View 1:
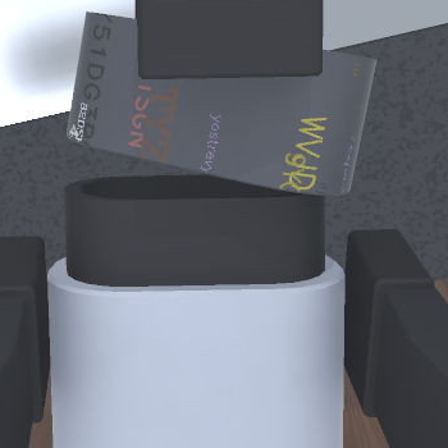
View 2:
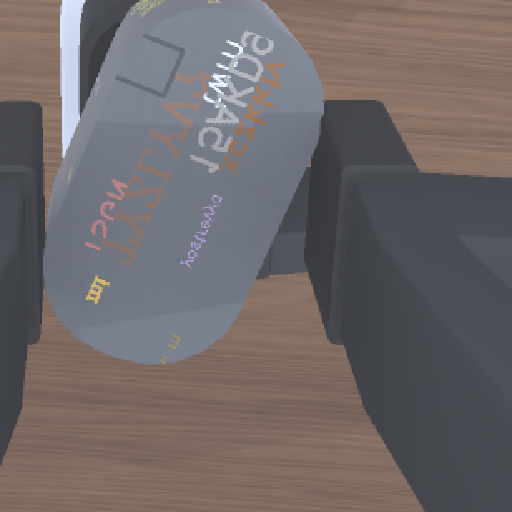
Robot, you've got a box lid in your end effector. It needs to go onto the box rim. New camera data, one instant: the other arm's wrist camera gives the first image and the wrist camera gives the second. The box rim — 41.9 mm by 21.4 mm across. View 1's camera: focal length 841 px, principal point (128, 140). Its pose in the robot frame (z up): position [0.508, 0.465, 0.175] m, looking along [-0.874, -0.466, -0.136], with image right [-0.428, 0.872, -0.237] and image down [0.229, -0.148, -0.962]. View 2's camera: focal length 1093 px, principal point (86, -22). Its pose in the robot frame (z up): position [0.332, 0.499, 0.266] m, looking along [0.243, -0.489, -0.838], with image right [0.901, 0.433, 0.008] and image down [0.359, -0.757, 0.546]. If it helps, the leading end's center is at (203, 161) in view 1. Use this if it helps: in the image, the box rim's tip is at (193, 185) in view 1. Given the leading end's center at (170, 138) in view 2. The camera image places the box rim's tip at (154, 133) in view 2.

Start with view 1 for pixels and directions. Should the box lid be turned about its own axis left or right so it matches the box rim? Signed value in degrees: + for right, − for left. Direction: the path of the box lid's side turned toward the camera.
22

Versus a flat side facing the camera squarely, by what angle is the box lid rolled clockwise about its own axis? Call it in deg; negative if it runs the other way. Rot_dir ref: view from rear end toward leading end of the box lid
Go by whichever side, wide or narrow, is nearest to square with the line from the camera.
16

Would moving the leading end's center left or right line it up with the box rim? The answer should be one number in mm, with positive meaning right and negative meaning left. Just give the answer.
-2

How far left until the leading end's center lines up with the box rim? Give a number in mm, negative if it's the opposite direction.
2

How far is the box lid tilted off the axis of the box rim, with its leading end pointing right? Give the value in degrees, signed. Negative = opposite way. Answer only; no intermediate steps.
-11

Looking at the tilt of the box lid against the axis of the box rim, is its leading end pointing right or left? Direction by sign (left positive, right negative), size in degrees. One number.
11

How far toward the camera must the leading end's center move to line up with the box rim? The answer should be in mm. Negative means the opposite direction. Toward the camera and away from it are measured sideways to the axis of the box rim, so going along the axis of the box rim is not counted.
-2

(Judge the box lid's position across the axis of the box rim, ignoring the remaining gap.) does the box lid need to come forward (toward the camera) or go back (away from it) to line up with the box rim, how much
back, 2 mm

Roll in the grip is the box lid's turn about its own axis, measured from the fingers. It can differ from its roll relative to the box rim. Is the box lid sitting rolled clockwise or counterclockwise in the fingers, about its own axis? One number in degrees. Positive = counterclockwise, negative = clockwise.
-22
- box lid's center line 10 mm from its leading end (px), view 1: (215, 99)
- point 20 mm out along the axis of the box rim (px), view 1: (192, 62)
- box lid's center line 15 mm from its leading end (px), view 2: (178, 176)
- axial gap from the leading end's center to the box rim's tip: 4 mm
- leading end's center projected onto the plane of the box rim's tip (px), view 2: (168, 123)
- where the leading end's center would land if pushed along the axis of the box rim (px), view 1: (204, 187)
